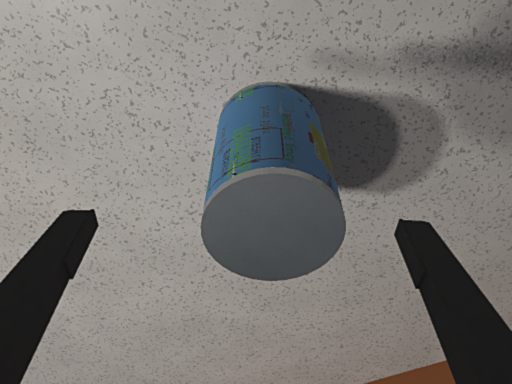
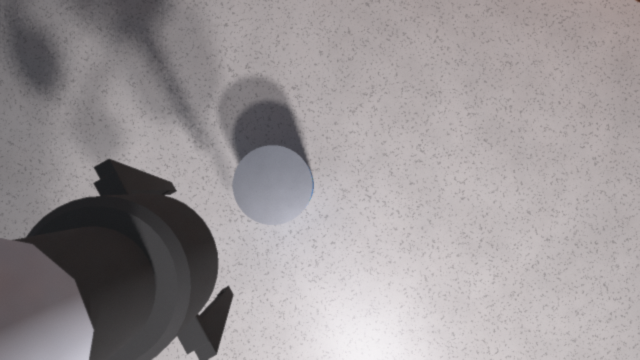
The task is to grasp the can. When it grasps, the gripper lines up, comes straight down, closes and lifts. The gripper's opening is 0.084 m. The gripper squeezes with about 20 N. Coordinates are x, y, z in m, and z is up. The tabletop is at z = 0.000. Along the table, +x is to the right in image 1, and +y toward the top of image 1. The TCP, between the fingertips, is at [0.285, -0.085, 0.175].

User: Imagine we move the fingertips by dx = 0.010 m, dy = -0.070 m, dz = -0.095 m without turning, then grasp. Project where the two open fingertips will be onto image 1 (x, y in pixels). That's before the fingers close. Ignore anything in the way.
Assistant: [198, 200] and [342, 205]

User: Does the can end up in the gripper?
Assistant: Yes.

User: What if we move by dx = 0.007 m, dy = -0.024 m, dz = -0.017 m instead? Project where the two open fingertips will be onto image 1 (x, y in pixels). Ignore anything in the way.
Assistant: [147, 238] and [386, 245]

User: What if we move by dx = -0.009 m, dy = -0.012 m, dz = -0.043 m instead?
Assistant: [116, 167] and [334, 174]

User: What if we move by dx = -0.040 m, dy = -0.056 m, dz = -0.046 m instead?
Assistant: [72, 244] and [255, 249]
